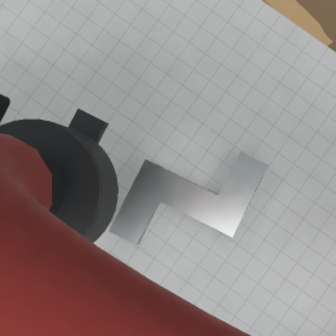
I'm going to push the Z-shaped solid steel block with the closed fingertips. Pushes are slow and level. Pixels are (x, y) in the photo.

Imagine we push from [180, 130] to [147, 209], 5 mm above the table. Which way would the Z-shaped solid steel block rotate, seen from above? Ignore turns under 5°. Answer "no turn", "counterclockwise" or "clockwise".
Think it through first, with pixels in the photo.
In the photo, it goes mostly down.
The center of mass is at [189, 198].
The push's line passes left of the center of mass.
Pushing down, left of the center of mass, turns it counterclockwise.
Answer: counterclockwise
